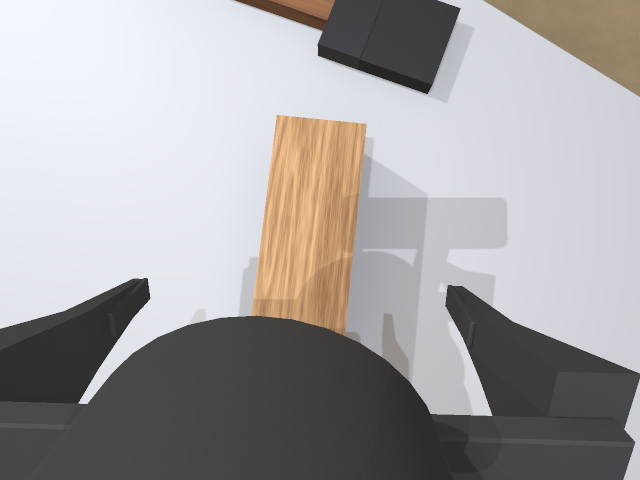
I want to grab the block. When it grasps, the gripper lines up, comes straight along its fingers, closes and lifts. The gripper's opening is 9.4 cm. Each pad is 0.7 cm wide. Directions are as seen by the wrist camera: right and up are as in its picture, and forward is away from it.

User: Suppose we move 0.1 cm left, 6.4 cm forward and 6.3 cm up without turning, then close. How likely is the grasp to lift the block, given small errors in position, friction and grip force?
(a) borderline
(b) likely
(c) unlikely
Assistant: c

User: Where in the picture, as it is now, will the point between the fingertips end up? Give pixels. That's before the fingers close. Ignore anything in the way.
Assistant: (302, 140)

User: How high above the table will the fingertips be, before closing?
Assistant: 5.3 cm

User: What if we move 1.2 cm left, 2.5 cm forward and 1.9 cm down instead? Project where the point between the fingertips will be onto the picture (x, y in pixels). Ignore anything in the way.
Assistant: (268, 333)

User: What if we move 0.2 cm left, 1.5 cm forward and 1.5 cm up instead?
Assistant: (292, 242)

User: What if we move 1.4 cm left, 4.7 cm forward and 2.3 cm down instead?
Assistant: (270, 331)
